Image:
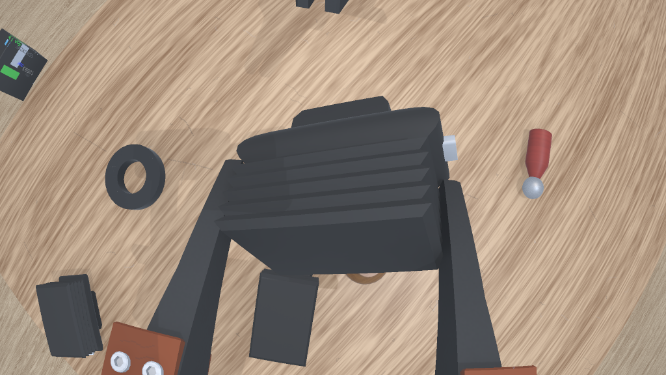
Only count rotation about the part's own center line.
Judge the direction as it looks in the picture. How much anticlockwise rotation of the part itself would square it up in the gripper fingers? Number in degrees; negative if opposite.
-21
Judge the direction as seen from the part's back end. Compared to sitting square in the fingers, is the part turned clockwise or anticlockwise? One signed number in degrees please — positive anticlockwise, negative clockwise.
21
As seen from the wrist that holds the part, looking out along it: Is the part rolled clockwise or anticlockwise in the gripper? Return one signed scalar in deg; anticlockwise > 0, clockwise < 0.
21
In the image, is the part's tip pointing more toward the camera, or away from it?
Away
